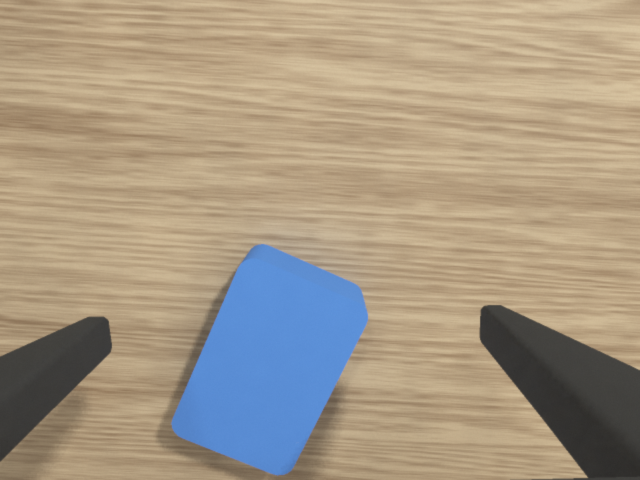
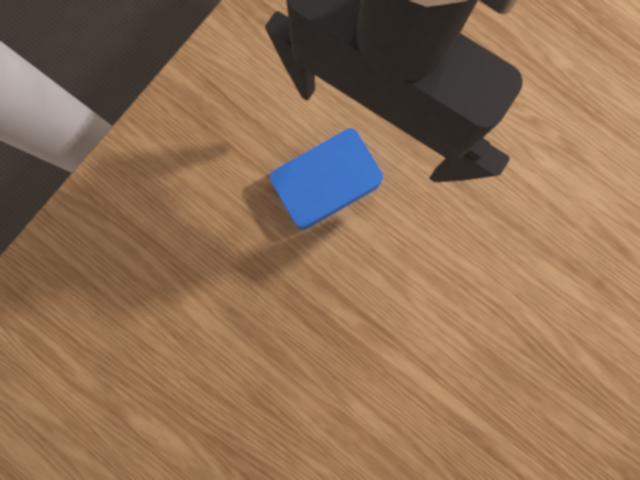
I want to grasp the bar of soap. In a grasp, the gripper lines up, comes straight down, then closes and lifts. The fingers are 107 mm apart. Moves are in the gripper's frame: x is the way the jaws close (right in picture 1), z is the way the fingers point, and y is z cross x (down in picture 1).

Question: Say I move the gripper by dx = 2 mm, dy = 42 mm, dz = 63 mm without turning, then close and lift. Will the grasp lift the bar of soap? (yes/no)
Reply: yes

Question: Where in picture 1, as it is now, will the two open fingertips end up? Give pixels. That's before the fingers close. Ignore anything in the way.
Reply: (191, 362) and (432, 355)
